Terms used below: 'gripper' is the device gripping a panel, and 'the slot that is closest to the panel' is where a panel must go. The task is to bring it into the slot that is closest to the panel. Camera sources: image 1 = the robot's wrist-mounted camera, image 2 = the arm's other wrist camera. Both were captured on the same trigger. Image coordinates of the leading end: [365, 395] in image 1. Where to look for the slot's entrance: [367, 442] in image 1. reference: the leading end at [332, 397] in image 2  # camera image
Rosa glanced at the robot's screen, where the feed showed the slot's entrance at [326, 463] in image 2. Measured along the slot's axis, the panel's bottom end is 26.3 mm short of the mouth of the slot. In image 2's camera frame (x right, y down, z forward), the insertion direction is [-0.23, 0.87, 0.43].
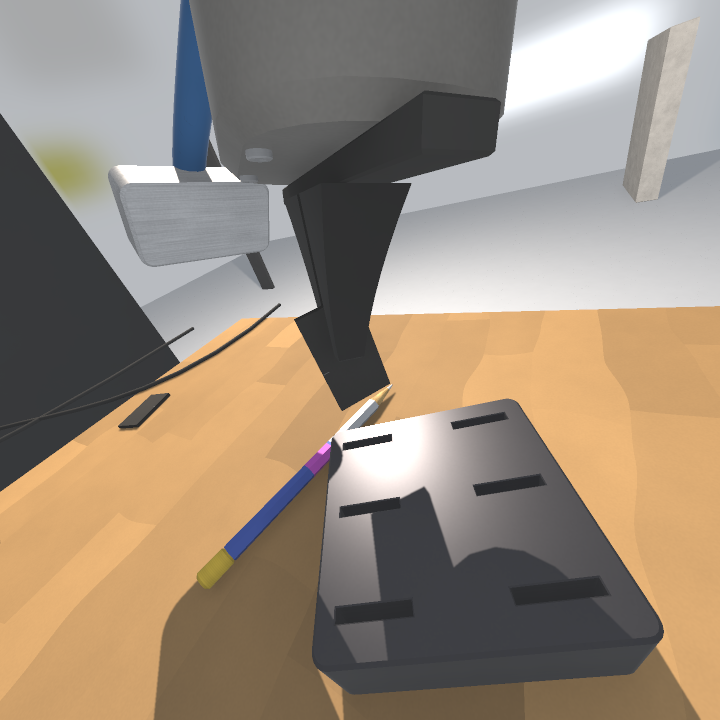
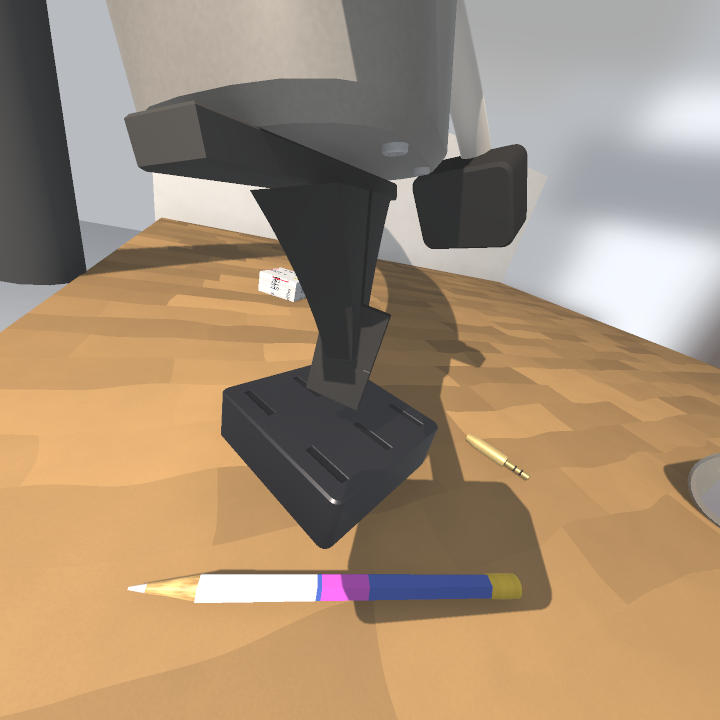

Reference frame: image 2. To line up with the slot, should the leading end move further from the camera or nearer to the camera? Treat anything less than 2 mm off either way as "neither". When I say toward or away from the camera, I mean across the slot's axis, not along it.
Nearer

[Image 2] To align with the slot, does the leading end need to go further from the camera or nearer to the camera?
Nearer

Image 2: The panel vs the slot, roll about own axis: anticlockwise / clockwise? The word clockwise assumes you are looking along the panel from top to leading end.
Anticlockwise

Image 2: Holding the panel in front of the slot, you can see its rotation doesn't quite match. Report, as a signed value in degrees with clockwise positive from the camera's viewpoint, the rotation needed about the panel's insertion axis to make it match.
+23 degrees

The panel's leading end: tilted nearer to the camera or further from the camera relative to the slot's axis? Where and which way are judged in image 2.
Further

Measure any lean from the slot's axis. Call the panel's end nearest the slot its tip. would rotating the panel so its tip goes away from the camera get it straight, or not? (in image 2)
no

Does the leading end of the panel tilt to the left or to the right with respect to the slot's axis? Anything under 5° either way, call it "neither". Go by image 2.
neither
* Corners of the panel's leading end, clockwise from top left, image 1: [339, 407], [387, 380], [390, 383], [342, 411]
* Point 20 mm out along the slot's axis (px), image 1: [353, 407]
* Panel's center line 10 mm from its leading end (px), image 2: [338, 374]
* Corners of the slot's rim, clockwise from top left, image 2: [305, 449], [312, 445], [348, 478], [341, 483]
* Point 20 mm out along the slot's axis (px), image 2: [336, 422]
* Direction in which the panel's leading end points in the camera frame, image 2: [-0.27, 0.83, 0.49]
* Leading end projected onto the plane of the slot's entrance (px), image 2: [319, 451]
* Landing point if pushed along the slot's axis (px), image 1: [381, 443]

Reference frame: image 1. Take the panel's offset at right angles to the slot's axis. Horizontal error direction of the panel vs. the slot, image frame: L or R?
R

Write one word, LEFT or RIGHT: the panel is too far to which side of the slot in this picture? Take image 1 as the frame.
RIGHT
